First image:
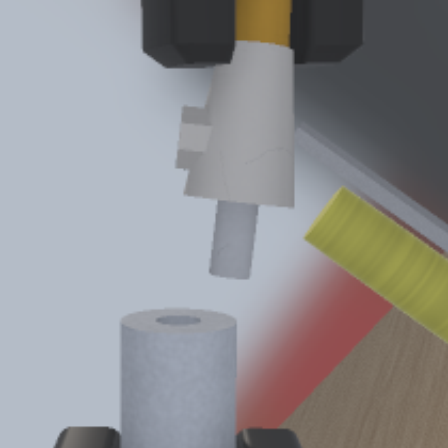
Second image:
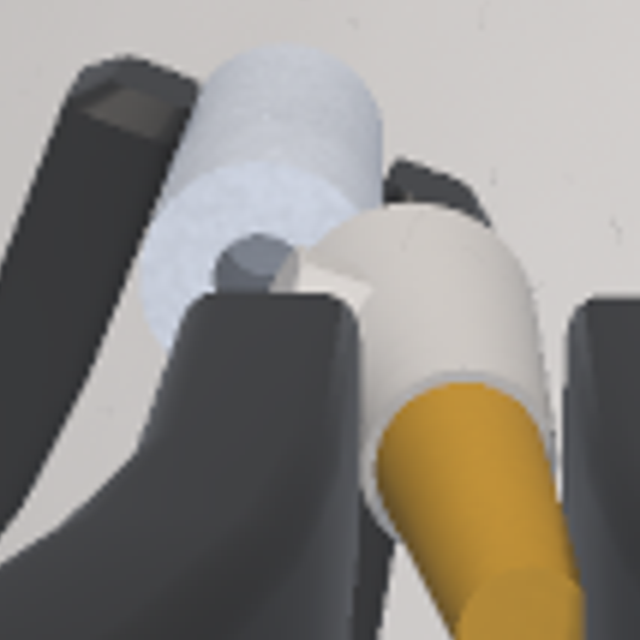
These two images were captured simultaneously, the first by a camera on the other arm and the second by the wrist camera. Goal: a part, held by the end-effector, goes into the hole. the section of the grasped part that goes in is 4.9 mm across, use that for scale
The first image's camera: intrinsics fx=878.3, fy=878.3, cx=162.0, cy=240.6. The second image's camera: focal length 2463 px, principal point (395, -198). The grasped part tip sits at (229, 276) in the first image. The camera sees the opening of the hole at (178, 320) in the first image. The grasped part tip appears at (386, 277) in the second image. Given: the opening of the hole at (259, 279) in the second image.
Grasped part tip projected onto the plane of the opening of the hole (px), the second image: (386, 252)
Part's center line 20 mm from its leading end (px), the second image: (438, 409)
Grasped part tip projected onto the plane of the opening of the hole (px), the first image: (228, 313)

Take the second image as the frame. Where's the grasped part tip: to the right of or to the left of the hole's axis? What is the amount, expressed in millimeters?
Right, 6.8 mm

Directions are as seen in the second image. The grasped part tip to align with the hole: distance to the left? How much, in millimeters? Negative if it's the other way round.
+6.8

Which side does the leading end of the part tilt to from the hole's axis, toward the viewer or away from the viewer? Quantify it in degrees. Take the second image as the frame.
Away, 1 degree

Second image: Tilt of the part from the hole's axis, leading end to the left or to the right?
Left

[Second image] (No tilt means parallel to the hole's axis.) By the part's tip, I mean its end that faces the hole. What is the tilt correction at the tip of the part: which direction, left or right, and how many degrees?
Right, 7°
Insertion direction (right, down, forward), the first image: [0.00, 0.99, 0.13]

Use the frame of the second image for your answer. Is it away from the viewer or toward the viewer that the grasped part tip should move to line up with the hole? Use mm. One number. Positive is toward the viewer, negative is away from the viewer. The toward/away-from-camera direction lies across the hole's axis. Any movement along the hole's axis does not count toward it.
-2.2

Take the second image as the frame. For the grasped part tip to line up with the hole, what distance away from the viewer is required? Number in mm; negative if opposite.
+2.2
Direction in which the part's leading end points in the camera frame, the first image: [-0.11, 0.99, 0.08]
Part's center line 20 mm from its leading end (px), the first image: (249, 107)
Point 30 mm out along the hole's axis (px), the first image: (179, 53)
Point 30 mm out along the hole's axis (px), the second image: (221, 495)
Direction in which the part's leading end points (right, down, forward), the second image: [-0.12, -0.11, 0.99]
